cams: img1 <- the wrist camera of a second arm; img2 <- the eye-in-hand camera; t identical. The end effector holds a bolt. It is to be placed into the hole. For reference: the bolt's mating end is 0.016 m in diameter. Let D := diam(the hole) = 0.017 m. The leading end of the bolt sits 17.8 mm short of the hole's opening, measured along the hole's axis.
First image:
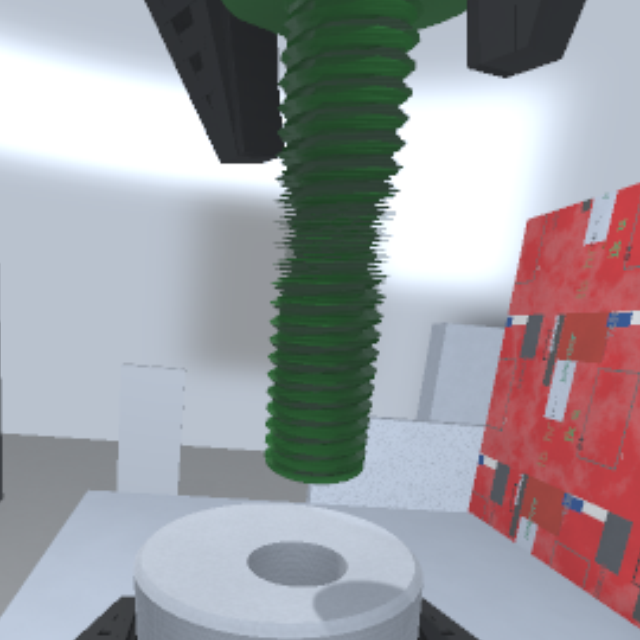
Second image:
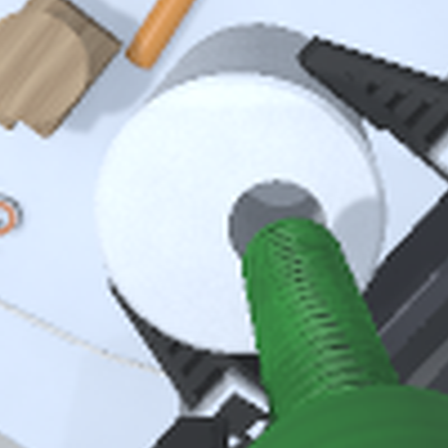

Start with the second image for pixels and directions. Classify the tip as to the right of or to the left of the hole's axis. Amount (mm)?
Right, 2.7 mm
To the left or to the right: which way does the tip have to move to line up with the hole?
Left
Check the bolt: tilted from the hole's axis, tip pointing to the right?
No
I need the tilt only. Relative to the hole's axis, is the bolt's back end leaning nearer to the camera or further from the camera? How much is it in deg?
Further, 4.9°
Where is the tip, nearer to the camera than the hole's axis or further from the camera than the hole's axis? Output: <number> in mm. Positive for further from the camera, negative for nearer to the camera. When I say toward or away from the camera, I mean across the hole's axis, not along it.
-0.3
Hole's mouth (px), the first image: (296, 562)
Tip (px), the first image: (313, 463)
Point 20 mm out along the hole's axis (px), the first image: (300, 447)
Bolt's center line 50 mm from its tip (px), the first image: (345, 81)
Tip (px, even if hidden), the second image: (292, 262)
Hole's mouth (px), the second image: (277, 227)
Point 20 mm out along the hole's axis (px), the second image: (274, 269)
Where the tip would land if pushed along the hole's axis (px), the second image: (292, 226)
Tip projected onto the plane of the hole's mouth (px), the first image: (309, 567)
